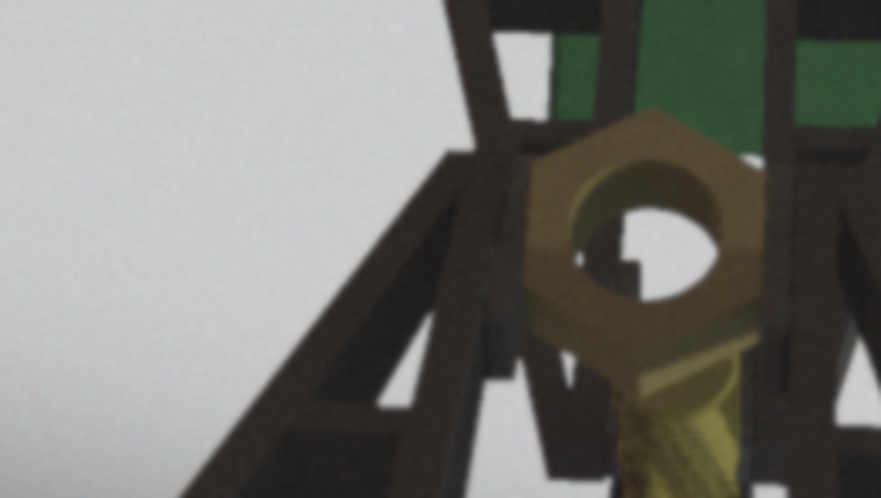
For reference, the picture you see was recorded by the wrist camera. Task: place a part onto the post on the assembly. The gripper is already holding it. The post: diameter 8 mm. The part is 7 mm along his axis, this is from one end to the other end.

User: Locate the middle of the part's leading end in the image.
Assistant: (648, 277)
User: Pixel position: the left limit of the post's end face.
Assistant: (611, 360)
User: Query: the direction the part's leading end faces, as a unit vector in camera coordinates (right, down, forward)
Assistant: [-0.01, 0.40, 0.92]
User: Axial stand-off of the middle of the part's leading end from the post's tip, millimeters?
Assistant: 12.2 mm
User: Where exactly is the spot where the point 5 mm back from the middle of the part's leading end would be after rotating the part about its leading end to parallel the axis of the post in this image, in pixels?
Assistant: (646, 241)
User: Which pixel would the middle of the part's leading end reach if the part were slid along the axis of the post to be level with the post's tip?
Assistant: (653, 357)
